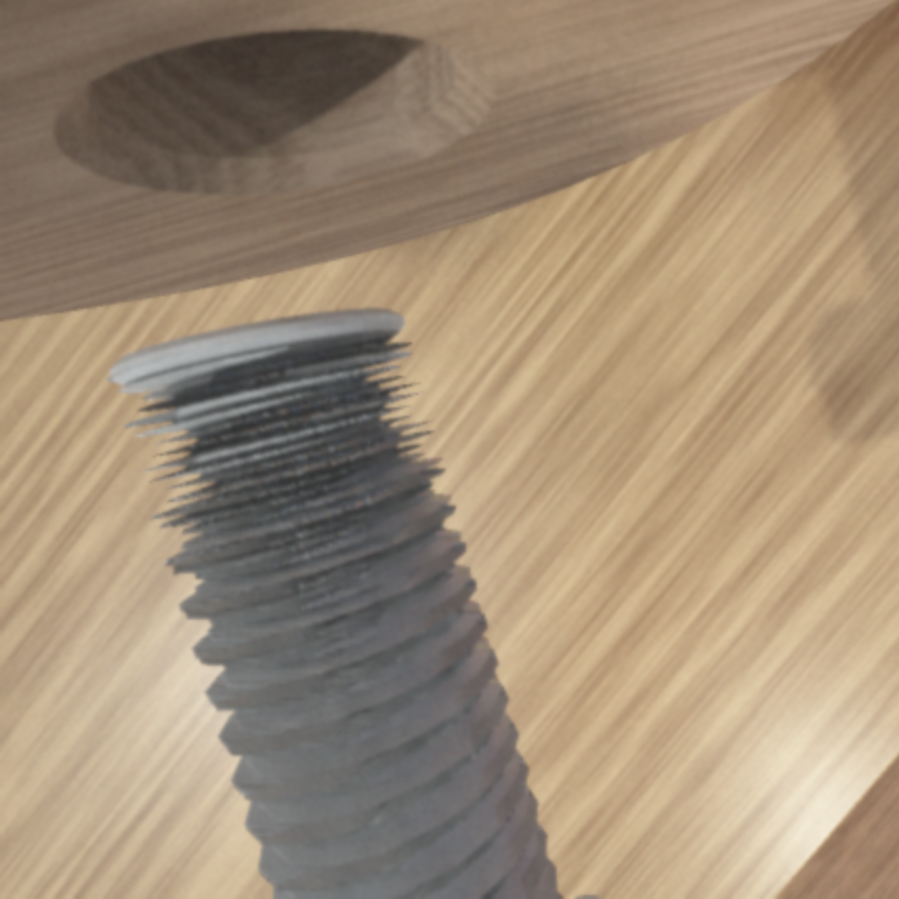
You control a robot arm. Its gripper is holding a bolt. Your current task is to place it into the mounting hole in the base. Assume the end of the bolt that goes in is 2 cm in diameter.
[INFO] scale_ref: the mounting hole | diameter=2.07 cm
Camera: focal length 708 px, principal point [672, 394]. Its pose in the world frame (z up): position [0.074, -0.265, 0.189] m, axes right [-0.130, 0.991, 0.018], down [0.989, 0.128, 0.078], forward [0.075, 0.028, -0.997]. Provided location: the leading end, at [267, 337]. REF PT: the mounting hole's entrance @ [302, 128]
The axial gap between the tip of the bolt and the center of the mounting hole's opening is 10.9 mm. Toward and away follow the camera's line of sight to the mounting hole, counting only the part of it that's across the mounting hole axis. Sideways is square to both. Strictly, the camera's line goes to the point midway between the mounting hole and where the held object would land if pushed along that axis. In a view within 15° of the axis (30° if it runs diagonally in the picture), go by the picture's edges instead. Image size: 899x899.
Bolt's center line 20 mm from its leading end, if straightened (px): [349, 589]
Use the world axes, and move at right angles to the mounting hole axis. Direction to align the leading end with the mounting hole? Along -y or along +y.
+y
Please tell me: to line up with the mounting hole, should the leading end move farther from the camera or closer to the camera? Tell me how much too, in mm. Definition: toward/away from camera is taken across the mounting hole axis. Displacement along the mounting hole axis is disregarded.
10.3 mm closer
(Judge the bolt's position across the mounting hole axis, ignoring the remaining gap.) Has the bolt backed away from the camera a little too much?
Yes
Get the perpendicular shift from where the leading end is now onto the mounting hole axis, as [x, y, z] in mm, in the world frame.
[-3.8, 9.0, 6.8]
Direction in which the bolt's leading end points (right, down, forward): [-0.23, -0.97, -0.08]
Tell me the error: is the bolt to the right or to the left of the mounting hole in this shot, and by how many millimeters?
To the left, 6.0 millimeters
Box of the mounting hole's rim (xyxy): [101, 49, 463, 184]
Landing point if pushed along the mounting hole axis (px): [220, 192]
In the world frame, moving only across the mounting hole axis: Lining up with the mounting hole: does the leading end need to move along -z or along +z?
+z
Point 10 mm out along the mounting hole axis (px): [350, 282]
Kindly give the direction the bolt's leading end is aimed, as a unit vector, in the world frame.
[-0.93, -0.36, 0.00]
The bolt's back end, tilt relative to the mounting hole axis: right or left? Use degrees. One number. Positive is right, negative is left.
-1.9
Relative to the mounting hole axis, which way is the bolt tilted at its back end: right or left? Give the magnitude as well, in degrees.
1.9° left
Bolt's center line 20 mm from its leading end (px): [340, 592]
